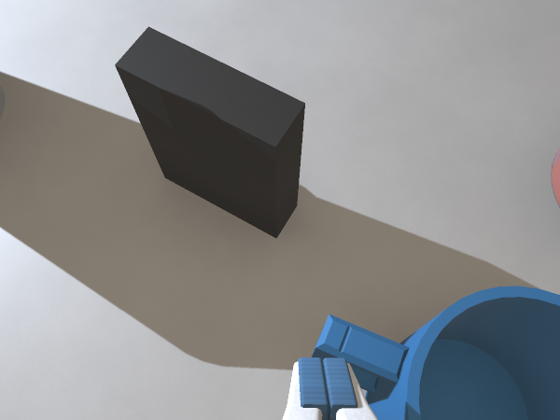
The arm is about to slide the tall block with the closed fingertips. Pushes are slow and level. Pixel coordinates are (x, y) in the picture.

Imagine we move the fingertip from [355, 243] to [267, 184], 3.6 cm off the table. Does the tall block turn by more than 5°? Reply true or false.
false
